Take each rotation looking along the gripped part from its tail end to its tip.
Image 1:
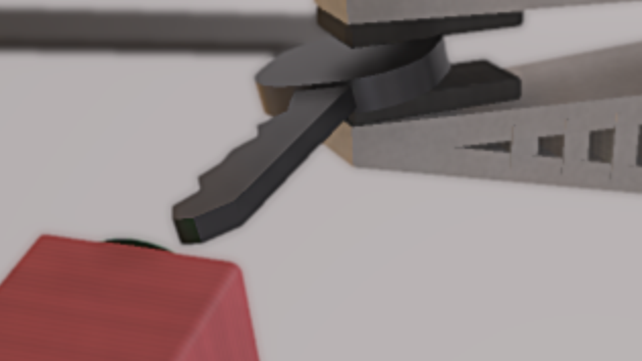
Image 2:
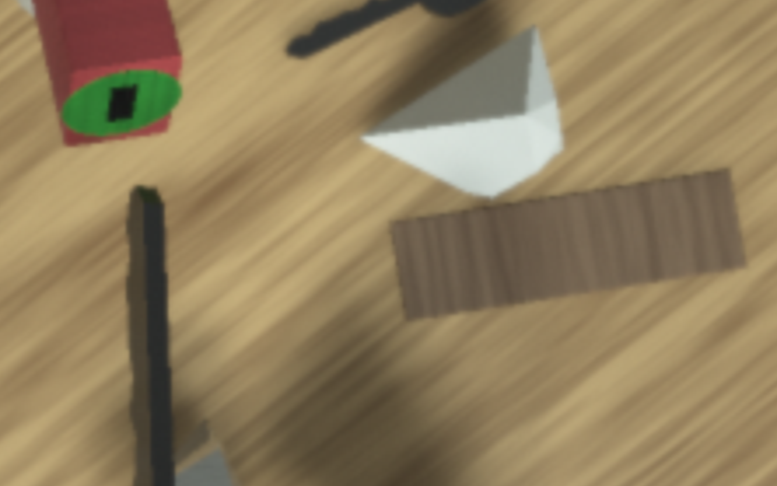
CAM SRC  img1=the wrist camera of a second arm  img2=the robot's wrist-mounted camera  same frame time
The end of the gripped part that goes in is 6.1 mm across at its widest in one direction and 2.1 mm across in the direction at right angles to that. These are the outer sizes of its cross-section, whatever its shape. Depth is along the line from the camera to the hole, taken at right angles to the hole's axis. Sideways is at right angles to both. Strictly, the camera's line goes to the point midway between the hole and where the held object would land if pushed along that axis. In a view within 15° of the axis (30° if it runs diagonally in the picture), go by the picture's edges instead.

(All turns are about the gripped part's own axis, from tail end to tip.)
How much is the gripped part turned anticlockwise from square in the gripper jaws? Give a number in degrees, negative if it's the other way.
-13
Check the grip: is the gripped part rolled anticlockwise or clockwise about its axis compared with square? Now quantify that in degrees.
clockwise, 13 degrees
